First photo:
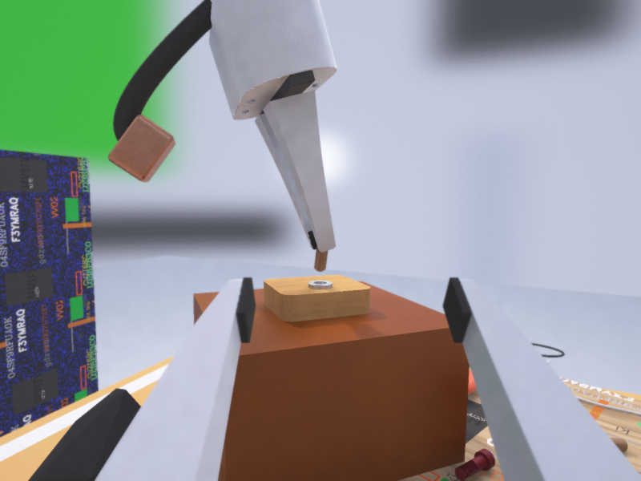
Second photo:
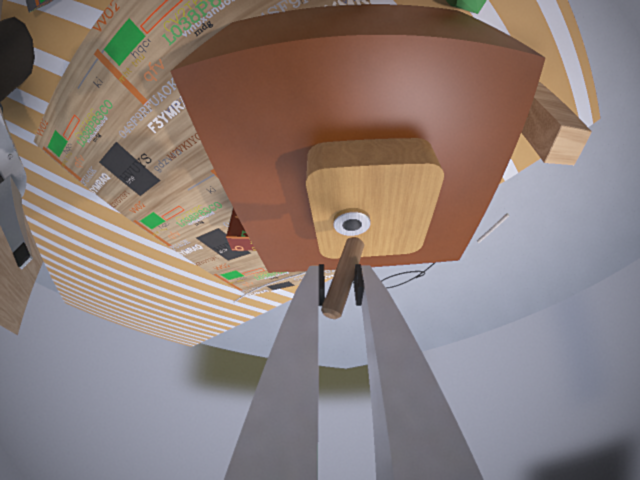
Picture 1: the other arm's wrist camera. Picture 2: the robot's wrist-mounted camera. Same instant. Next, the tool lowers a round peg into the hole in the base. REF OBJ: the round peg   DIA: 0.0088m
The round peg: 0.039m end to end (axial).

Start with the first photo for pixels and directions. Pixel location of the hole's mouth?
[320, 282]

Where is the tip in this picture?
[319, 269]

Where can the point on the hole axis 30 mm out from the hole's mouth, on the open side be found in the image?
[320, 242]

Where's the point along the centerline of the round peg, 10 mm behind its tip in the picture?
[321, 257]

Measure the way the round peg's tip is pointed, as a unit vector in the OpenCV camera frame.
[-0.11, 0.90, 0.41]

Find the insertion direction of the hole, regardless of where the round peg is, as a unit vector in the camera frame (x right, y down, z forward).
[-0.01, 0.99, 0.10]

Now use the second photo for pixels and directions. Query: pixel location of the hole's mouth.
[352, 225]

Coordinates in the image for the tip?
[356, 241]

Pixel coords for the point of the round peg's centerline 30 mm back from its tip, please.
[336, 297]

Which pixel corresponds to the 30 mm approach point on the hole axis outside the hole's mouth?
[356, 280]

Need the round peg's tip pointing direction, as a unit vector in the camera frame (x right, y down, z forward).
[0.33, -0.78, 0.53]

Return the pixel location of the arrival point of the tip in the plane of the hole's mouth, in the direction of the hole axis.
[354, 224]

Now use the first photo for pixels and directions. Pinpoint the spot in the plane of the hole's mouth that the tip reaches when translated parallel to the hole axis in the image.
[319, 282]

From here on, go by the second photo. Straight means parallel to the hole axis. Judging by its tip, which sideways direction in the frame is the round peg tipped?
Right
